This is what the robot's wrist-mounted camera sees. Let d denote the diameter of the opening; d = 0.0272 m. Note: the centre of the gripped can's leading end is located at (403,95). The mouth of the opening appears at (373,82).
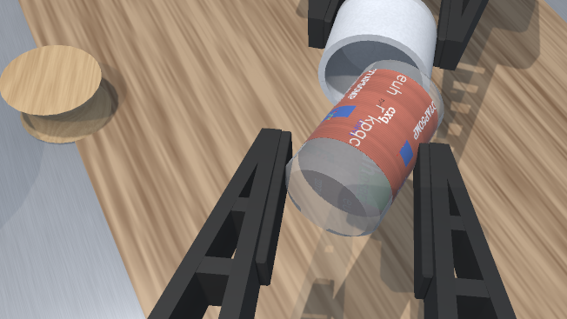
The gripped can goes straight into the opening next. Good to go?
No. Swing the gripped can's tail end 17 degrees right, pivoting on its leading end. Move the gripped can 9 mm left. Then push it straight in.
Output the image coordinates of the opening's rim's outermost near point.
(380,42)
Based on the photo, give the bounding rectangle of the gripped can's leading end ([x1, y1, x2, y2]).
[368, 62, 439, 126]
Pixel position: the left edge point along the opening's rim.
(324,72)
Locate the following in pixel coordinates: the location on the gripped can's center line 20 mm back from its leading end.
(369,142)
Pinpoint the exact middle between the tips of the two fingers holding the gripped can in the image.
(354,150)
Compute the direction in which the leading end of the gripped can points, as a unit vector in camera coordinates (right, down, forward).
[0.47, -0.67, 0.57]
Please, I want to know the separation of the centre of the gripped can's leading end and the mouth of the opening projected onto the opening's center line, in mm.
3
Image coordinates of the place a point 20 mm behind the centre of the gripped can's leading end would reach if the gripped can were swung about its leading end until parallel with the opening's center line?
(392,150)
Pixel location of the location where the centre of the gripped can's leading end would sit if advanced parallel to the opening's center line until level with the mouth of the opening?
(404,88)
